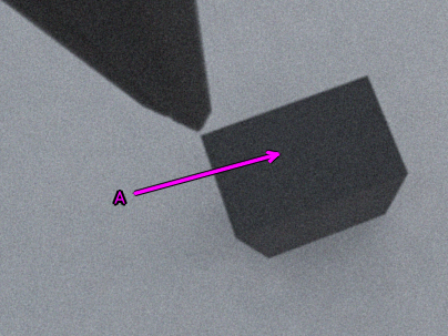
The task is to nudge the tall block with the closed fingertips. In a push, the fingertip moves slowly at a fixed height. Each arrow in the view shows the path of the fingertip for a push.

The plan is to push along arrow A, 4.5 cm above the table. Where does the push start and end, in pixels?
From [135, 193] to [277, 154]

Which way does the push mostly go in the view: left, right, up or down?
right

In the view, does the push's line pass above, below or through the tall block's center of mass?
Above it

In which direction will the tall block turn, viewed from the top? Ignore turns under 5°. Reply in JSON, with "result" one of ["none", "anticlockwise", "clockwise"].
{"result": "clockwise"}
